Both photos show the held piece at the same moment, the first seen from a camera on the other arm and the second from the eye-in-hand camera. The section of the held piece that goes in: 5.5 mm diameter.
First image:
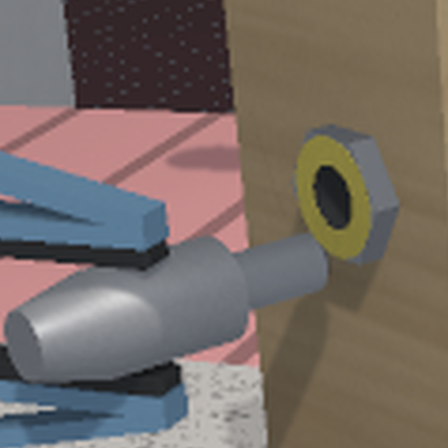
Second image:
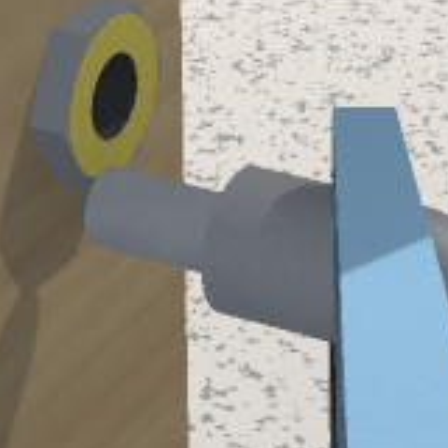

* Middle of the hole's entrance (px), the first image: (332, 197)
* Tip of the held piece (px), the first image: (317, 259)
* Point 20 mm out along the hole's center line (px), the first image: (145, 249)
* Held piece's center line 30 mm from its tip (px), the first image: (33, 343)
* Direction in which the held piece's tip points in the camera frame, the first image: [0.76, -0.29, 0.58]
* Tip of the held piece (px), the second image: (95, 203)
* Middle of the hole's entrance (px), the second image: (114, 96)
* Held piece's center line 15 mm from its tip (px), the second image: (291, 252)
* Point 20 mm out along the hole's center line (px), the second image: (381, 157)
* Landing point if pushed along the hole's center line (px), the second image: (93, 202)
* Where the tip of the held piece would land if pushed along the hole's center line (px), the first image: (318, 259)
